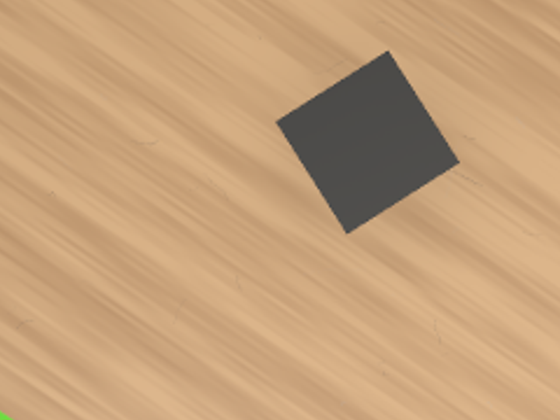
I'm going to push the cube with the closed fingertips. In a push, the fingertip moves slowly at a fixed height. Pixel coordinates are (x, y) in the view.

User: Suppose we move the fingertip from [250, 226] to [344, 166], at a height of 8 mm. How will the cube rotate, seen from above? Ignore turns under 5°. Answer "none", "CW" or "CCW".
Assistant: none
